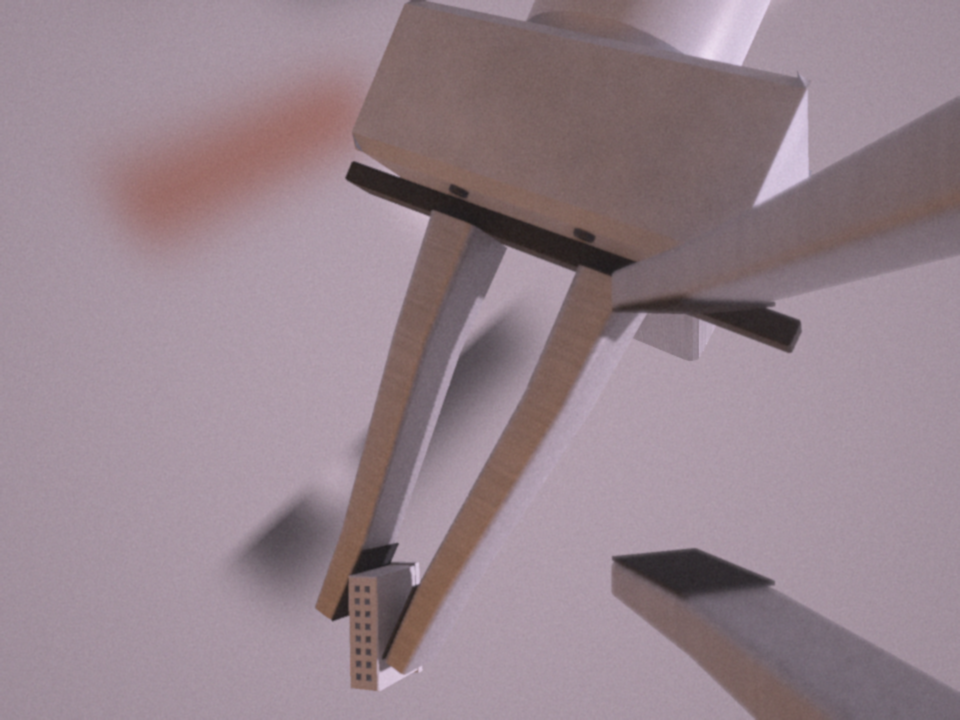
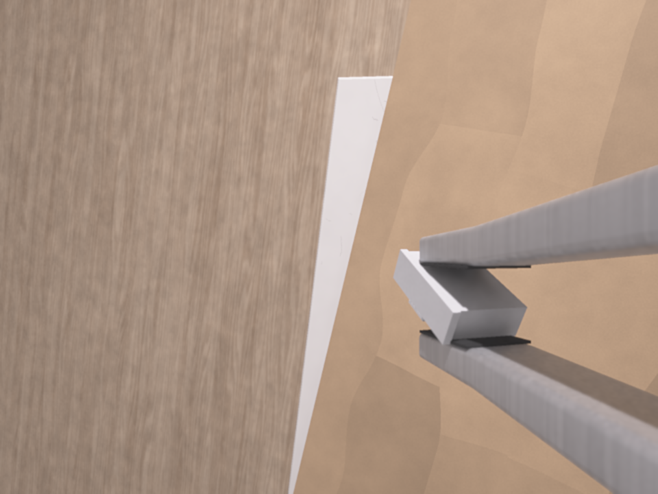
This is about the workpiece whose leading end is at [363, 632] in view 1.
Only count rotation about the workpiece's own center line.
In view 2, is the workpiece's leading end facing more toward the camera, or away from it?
Away
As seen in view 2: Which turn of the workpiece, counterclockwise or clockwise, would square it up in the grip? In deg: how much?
29° counterclockwise
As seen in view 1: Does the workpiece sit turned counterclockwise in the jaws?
Yes
